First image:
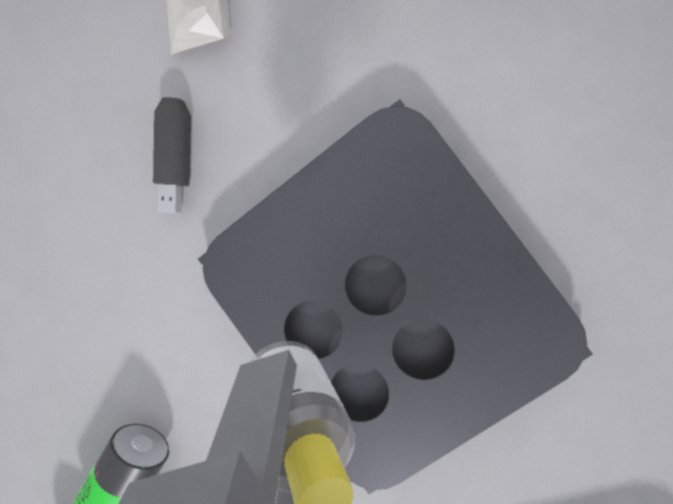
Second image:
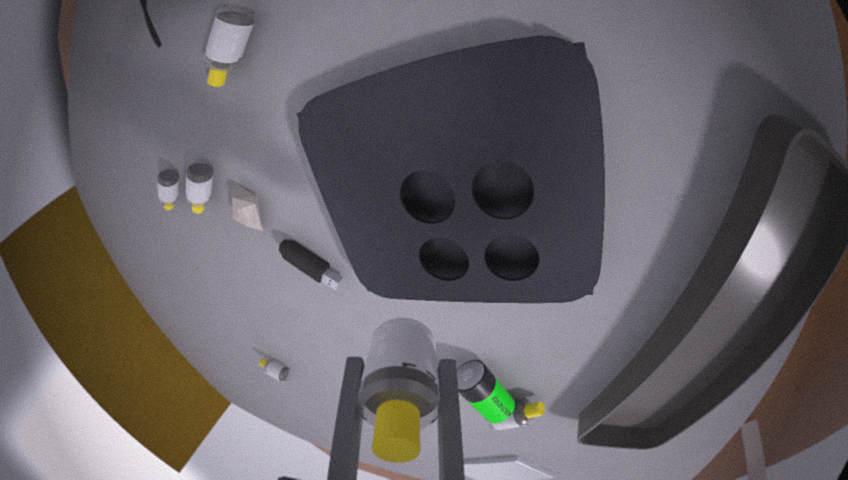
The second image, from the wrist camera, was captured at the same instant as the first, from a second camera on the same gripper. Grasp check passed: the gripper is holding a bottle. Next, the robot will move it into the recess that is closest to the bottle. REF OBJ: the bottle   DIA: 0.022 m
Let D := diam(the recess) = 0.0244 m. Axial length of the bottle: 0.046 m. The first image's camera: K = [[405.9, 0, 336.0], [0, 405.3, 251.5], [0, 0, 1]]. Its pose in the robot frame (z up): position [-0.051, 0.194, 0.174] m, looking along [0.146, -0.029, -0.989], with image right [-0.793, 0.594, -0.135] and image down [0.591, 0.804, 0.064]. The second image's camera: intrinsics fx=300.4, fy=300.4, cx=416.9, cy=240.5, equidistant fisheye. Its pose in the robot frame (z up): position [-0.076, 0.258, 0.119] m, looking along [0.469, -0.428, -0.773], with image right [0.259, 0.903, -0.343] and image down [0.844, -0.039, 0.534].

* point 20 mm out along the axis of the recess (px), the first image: (302, 344)
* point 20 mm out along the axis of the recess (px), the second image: (429, 288)
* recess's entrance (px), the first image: (312, 330)
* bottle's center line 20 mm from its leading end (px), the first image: (296, 415)
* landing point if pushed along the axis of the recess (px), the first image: (313, 329)
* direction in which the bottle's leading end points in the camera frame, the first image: [-0.30, -0.24, 0.92]
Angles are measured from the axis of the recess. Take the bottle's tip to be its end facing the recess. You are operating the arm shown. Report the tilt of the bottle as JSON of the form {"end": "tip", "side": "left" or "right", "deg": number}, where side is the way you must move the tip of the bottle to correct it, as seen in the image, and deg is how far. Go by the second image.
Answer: {"end": "tip", "side": "right", "deg": 12}
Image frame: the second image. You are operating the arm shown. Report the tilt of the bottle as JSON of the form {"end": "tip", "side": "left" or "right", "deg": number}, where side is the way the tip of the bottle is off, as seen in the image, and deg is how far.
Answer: {"end": "tip", "side": "left", "deg": 12}
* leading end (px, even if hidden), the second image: (403, 341)
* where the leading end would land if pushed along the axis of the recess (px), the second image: (443, 259)
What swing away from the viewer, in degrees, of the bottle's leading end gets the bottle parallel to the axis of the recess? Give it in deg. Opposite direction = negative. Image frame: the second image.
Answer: -25
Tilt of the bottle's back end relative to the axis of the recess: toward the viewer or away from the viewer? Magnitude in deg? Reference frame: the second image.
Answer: 25 deg toward
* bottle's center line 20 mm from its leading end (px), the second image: (400, 379)
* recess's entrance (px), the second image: (443, 260)
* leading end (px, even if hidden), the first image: (281, 373)
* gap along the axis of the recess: 49 mm
